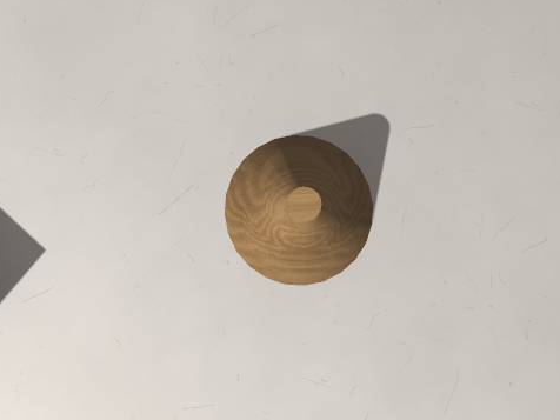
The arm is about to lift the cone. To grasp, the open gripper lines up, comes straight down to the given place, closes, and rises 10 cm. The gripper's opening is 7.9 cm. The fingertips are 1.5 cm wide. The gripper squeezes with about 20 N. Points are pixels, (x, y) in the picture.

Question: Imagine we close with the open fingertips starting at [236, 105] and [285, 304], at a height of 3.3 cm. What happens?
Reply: It slips out of the fingers as they lift.
